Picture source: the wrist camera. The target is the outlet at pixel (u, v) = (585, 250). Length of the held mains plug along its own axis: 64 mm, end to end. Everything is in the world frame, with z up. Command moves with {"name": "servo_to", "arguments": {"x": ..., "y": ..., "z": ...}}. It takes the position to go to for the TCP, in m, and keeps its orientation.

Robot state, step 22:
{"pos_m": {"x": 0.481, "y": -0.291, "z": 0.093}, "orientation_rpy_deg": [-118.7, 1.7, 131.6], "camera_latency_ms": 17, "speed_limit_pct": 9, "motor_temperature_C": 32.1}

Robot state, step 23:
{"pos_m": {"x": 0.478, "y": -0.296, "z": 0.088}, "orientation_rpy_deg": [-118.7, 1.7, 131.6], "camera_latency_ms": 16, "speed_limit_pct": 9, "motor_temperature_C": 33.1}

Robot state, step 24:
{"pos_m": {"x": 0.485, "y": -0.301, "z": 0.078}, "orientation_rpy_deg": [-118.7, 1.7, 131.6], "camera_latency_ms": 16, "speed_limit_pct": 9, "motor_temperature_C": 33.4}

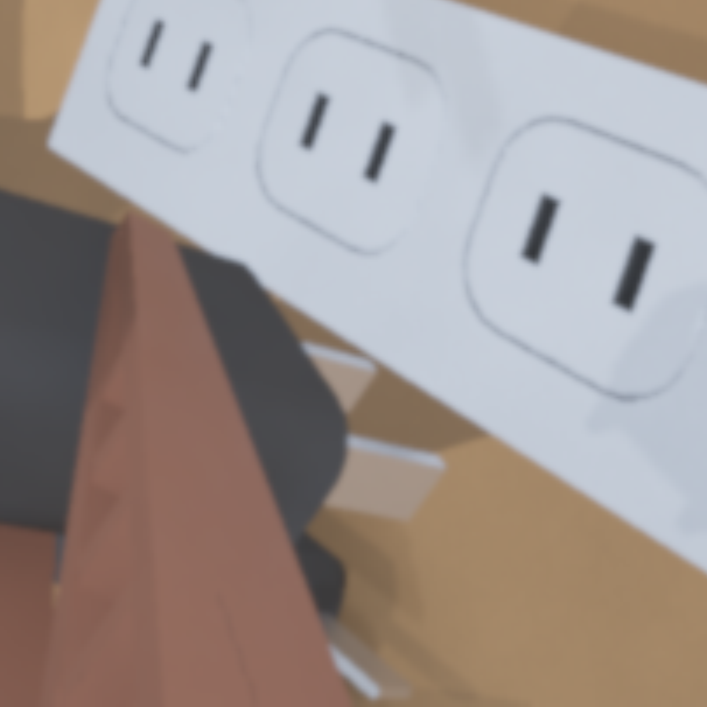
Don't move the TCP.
{"name": "servo_to", "arguments": {"x": 0.485, "y": -0.301, "z": 0.078}}

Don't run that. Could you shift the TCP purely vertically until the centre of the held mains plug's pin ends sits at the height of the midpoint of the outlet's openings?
{"name": "servo_to", "arguments": {"x": 0.485, "y": -0.301, "z": 0.055}}
